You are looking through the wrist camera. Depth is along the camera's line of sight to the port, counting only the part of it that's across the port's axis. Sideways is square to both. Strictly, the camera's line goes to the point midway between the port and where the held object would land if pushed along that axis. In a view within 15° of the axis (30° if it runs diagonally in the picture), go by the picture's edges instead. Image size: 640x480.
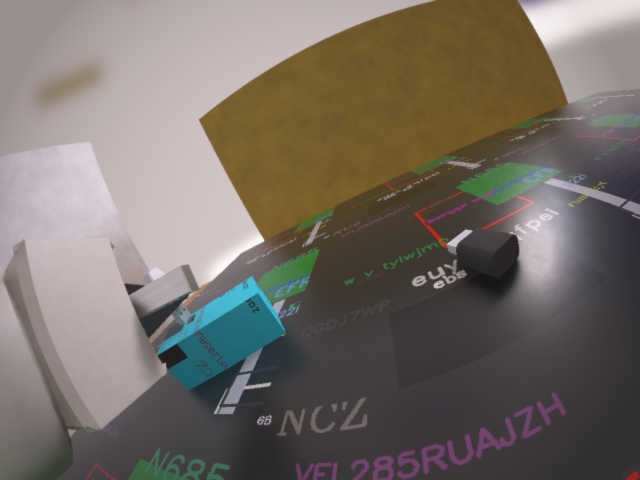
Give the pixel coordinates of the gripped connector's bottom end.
(186, 319)

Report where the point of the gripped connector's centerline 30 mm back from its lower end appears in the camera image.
(157, 283)

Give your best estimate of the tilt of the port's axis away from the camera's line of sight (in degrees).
77°

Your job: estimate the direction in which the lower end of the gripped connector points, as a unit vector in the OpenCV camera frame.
[0.51, 0.82, 0.26]

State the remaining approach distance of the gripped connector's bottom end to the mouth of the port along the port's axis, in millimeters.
3.8 mm

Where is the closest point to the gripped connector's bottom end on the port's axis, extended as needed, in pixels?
(188, 314)

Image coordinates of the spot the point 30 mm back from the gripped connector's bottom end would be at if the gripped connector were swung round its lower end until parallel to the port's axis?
(159, 282)

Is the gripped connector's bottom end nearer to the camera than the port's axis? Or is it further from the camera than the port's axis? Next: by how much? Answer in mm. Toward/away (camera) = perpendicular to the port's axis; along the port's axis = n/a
Unclear from this view: probably between 17.0 mm nearer and 3.0 mm nearer. I'd look again from closer, or from another side.

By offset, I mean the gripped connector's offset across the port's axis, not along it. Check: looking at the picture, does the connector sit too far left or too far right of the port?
Too far left

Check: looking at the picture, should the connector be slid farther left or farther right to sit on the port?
Farther right

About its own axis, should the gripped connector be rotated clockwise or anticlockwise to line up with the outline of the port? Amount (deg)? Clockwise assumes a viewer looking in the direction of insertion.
Hard to tell from this view: probably between 8° anticlockwise and 36° anticlockwise. A closer look or another angle would help.

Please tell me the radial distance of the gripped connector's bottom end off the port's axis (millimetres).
8.6 mm

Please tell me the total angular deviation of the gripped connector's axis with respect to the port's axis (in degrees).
3°
